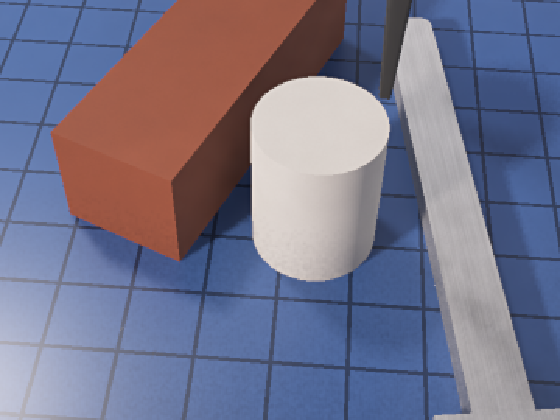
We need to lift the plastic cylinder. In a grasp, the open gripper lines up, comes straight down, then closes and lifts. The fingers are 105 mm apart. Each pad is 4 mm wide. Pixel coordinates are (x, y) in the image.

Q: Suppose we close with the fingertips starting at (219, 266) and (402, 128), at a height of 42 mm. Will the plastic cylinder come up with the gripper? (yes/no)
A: yes
